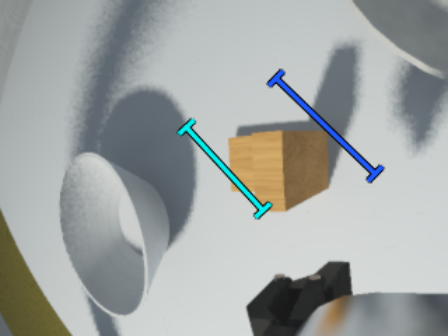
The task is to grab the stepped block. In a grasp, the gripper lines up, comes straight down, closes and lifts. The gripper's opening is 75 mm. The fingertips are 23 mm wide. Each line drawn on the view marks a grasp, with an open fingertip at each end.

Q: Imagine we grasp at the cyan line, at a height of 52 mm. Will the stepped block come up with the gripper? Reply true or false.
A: false
